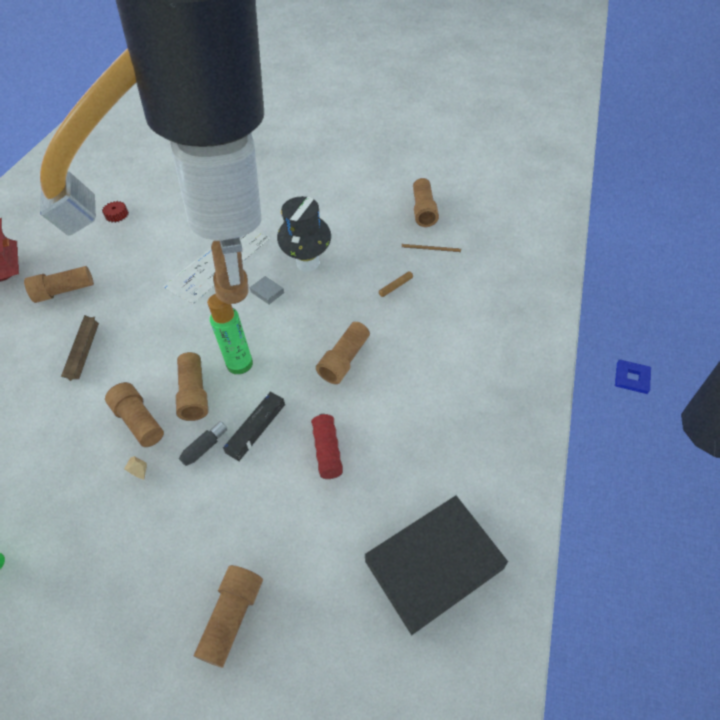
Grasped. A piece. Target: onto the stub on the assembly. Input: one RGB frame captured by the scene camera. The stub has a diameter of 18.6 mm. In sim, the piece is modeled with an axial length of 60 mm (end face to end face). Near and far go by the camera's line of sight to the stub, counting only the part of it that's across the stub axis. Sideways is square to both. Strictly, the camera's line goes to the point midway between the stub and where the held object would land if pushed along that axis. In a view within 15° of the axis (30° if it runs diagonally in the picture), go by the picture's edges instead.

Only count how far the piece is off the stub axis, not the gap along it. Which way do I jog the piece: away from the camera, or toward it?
toward
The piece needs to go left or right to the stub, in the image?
Left
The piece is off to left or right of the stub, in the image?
Right
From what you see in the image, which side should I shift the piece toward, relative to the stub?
The left
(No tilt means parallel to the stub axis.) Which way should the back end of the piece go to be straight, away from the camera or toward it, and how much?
Away from the camera, 14.8 degrees.
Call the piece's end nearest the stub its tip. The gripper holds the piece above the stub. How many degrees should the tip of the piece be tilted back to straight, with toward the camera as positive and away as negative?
+14.8°
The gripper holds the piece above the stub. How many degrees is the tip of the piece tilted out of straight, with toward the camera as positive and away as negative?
-14.8°
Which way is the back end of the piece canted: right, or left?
It's canted right.
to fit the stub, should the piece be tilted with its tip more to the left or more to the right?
right
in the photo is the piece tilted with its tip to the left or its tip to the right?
left
